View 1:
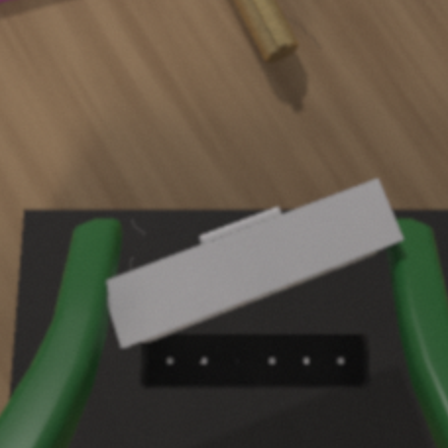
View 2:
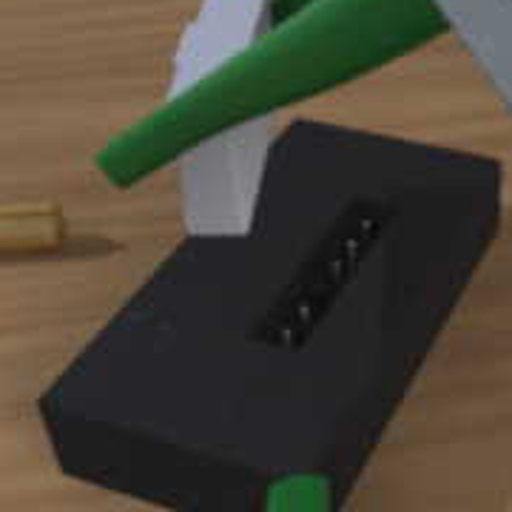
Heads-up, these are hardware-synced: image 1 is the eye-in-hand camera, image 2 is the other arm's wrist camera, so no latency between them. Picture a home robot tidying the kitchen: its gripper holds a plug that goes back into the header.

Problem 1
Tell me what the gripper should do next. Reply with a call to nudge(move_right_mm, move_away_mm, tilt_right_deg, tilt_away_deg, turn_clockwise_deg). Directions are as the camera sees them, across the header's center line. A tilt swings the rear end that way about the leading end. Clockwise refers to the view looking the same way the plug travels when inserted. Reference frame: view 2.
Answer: nudge(12.1, -7.1, 0, 0, 20)
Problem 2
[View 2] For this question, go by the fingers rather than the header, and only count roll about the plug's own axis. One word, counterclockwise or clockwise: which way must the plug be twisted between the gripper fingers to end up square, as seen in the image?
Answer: clockwise
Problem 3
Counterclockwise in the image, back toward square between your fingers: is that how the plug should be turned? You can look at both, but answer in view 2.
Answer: No
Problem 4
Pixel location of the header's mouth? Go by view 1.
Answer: (255, 361)
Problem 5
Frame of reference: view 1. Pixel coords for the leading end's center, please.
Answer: (253, 271)
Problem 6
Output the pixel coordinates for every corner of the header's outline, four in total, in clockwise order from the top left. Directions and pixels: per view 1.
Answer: (142, 333), (368, 333), (370, 389), (140, 389)
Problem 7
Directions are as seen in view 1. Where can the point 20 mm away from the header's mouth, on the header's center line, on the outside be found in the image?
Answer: (255, 365)
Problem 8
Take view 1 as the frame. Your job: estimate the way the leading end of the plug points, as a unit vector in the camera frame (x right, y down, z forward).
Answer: [0.00, 0.29, 0.96]
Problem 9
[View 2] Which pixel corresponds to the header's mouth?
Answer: (328, 267)
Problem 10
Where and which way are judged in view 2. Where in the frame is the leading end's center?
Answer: (238, 160)
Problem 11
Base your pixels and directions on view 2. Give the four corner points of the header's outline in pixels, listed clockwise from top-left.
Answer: (353, 195), (400, 206), (298, 352), (245, 337)
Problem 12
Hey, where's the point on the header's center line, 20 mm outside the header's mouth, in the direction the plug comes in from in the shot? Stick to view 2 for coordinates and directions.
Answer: (318, 165)
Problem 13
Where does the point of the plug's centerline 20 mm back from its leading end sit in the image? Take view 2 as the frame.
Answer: (221, 44)
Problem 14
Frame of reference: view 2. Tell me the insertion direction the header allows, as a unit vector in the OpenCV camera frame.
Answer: [0.01, 0.76, 0.65]
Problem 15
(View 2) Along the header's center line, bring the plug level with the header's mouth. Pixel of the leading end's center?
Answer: (251, 249)
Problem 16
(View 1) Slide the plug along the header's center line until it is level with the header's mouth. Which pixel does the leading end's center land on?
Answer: (254, 278)
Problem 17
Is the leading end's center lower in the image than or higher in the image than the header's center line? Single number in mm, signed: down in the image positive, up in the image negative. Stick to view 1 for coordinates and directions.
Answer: -14.0
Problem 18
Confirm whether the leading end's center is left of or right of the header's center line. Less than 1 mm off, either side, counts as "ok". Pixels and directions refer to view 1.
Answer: ok
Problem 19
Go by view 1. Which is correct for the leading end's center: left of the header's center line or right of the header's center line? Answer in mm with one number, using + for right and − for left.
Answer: -0.2
